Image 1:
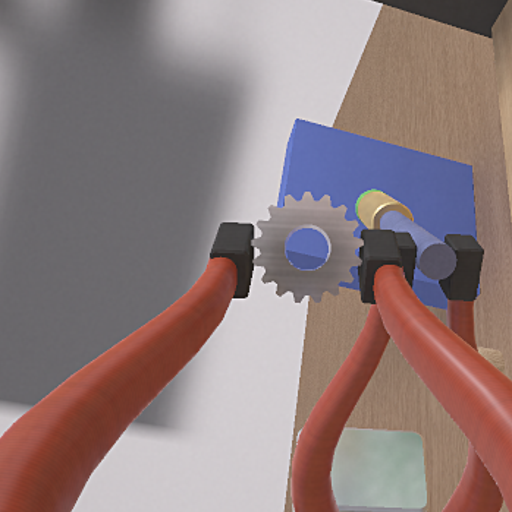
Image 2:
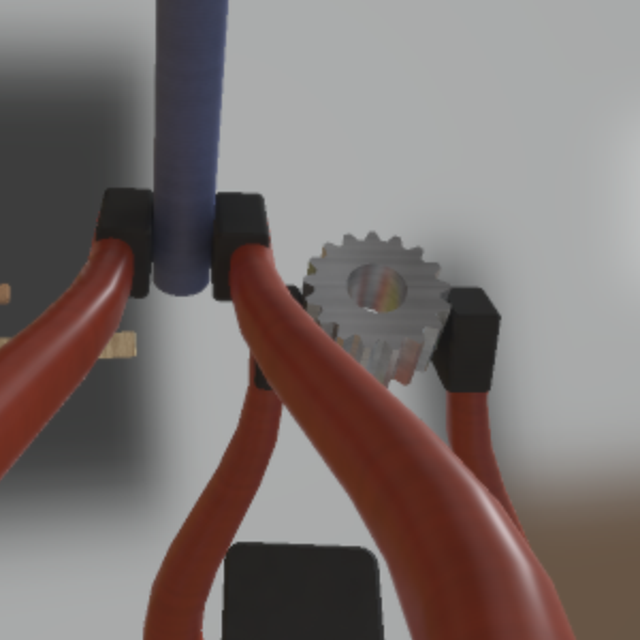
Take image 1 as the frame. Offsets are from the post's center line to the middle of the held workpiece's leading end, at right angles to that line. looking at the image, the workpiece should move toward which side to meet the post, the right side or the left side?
the right side
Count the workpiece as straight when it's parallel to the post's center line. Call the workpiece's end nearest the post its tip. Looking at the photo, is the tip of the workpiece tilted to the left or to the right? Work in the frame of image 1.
To the right.
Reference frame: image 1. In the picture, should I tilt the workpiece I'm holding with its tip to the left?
Yes
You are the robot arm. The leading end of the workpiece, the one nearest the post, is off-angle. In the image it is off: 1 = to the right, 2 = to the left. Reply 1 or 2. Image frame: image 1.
1
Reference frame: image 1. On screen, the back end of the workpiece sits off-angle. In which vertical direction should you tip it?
Down
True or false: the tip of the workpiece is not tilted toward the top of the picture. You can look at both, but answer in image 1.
True
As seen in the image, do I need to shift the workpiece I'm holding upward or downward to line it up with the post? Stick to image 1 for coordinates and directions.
downward
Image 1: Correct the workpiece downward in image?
Yes
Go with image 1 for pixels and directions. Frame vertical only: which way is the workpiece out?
Toward the top
